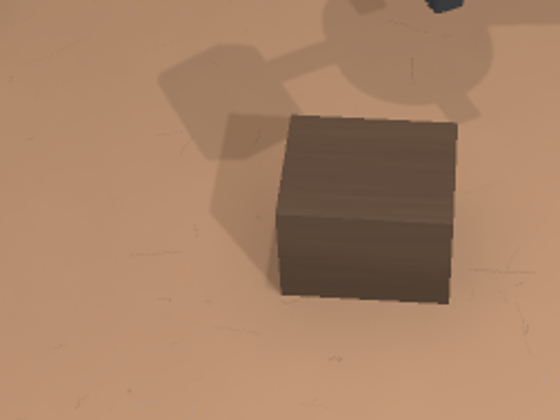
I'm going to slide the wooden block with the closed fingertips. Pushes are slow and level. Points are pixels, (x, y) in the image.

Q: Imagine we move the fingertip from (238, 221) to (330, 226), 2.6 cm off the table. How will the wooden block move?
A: It slides, and turns counterclockwise by about 20° (seen from above).
